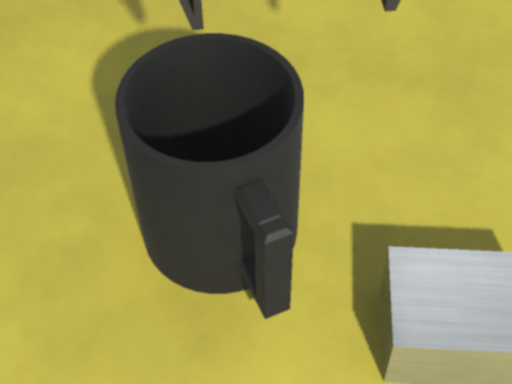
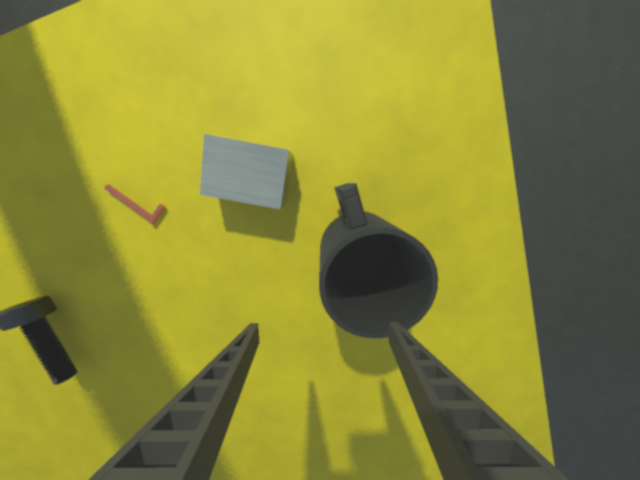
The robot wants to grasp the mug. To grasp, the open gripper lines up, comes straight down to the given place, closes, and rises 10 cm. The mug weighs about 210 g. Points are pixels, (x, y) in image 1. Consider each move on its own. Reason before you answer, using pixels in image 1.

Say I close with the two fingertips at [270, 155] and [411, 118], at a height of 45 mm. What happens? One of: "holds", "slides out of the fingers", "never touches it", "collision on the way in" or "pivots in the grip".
Way in: clear.
The fingers overlap it by 47 mm from their tips.
Width at the pads: 4 mm
Once gripped, the pads press on it about 10° from head-on.
Weight: about 210 g
Center of mass: [221, 186], 36 mm horizontally from the middle of where it's gripped
The pads can hold that.
Answer: holds

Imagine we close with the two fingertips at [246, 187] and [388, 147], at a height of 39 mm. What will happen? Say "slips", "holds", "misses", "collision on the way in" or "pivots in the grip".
Way in: clear.
The fingers overlap it by 52 mm from their tips.
Width at the pads: 5 mm
Once gripped, the pads press on it about 10° from head-on.
Weight: about 210 g
Center of mass: [221, 186], 34 mm horizontally from the middle of where it's gripped
The pads can hold that.
Answer: holds

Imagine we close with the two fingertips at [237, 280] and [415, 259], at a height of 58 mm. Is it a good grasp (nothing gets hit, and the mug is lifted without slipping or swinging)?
Way in: clear.
The fingers overlap it by 21 mm from their tips.
They meet a corner or a slope.
That's too steep for friction to hold.
Answer: No.
